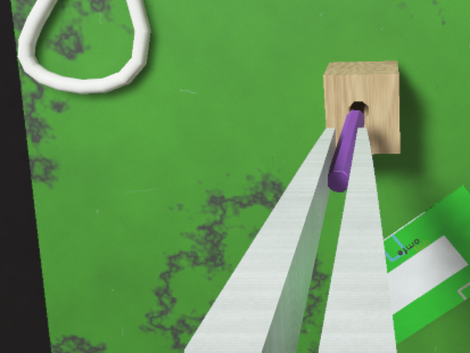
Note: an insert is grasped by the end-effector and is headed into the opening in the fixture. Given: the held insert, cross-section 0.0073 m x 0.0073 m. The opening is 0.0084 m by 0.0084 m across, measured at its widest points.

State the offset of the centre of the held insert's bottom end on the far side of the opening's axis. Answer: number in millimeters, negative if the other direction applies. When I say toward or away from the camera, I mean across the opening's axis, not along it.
-0.7
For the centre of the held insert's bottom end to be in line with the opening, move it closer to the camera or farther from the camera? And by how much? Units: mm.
0.7 mm farther
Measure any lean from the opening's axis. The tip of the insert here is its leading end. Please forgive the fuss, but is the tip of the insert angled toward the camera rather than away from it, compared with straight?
Yes
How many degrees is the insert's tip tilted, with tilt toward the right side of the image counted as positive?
2°
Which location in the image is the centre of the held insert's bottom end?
(355, 118)
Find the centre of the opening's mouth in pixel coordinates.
(358, 110)
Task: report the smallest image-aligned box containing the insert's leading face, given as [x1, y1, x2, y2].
[346, 109, 365, 127]
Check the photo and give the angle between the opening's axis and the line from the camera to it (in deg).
17
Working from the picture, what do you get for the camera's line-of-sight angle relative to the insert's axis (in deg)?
21
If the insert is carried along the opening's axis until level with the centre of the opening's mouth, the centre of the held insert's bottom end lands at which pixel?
(357, 108)
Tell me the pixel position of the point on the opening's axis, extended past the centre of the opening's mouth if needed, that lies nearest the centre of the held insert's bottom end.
(357, 120)
